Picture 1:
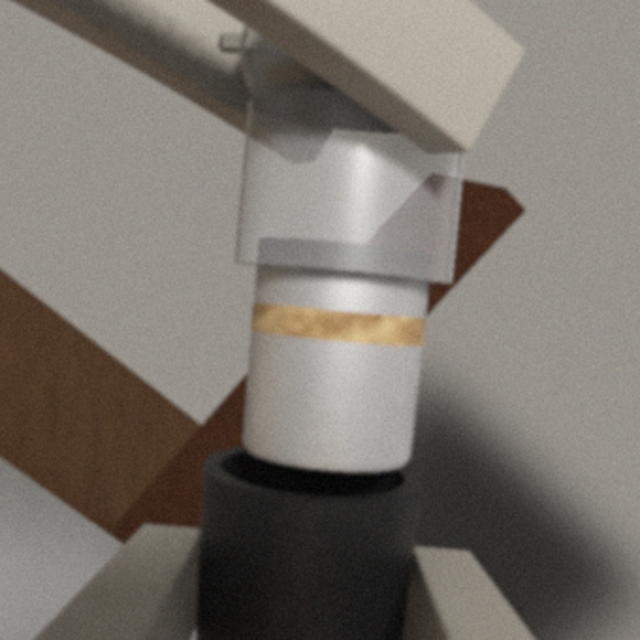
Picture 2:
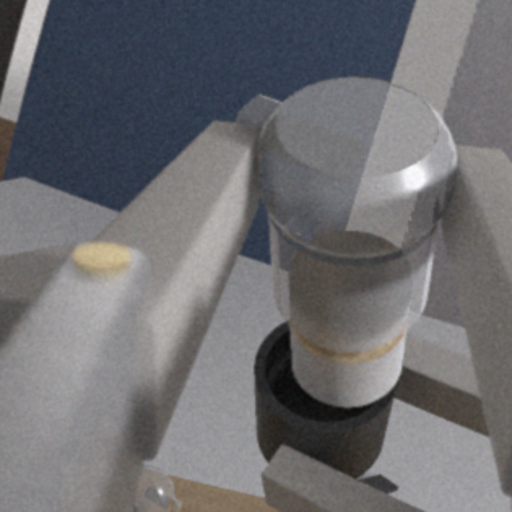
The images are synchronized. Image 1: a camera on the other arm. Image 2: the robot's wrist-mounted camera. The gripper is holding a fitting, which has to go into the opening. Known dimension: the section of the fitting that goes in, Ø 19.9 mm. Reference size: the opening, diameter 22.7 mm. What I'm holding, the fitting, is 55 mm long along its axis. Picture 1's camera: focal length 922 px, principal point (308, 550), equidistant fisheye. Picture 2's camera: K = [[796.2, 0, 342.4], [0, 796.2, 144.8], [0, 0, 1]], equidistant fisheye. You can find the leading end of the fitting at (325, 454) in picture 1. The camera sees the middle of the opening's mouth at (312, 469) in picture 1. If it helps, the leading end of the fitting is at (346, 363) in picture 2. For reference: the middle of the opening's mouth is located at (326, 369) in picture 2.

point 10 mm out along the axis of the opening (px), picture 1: (319, 389)
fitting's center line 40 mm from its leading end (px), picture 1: (357, 115)
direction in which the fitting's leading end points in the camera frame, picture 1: [-0.09, 0.96, 0.28]
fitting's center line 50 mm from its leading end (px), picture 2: (356, 151)
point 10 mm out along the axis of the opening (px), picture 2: (329, 338)
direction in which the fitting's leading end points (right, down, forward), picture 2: [-0.02, 0.78, 0.63]
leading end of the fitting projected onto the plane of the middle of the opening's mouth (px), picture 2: (345, 371)
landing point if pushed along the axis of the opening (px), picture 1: (323, 477)
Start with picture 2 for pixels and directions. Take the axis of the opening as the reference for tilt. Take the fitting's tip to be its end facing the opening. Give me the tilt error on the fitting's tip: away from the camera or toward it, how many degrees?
Toward the camera, 2°
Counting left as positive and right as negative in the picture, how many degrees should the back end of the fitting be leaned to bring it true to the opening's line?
-3°
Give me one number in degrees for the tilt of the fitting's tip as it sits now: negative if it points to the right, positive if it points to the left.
-3°
